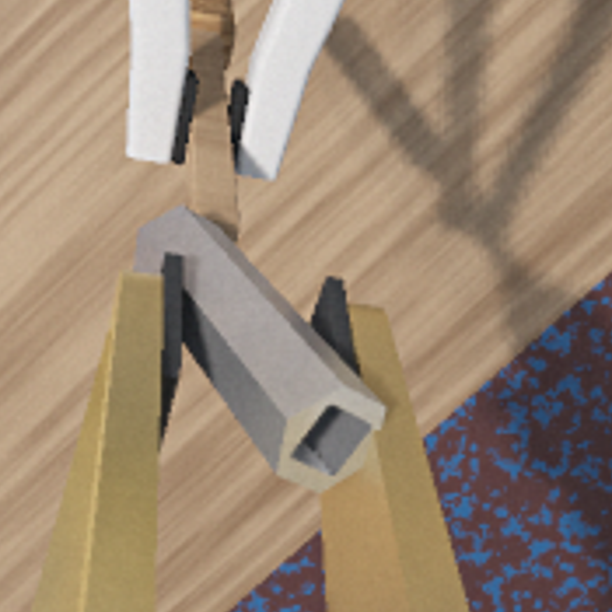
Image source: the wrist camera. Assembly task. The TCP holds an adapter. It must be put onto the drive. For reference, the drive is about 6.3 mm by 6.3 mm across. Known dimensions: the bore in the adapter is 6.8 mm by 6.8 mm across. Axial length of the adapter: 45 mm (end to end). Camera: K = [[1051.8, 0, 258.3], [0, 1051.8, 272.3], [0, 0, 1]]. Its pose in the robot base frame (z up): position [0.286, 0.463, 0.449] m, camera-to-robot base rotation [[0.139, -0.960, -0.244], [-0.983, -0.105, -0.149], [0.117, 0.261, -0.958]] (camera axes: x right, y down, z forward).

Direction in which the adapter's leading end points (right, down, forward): [-0.41, -0.44, 0.80]
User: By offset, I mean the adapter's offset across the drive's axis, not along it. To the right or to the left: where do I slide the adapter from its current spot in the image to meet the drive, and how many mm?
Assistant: To the right, 5.3 mm
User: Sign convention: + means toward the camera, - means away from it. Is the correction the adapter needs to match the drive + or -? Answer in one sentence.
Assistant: The correction is -.
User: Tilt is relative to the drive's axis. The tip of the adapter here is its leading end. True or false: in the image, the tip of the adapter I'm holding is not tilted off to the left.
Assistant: False
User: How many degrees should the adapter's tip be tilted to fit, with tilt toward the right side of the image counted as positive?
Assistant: 20.4°
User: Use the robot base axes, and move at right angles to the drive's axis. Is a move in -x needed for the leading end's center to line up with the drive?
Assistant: Yes
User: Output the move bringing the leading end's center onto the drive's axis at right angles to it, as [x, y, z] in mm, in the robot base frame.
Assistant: [-1.8, -5.7, -0.6]
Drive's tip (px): [213, 240]
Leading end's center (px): [174, 248]
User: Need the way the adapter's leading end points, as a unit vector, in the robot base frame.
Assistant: [0.17, 0.33, -0.93]
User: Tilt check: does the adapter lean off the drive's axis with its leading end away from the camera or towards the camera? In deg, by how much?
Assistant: 4.4° away
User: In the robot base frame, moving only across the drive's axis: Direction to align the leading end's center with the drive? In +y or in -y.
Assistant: -y
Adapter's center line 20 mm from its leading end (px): [234, 320]
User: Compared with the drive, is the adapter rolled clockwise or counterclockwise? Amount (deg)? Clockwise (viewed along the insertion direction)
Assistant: 28.4° clockwise
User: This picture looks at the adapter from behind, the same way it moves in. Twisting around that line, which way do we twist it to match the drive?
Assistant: Counterclockwise.
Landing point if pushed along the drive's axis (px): [174, 224]
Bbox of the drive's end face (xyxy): [187, 217, 240, 262]
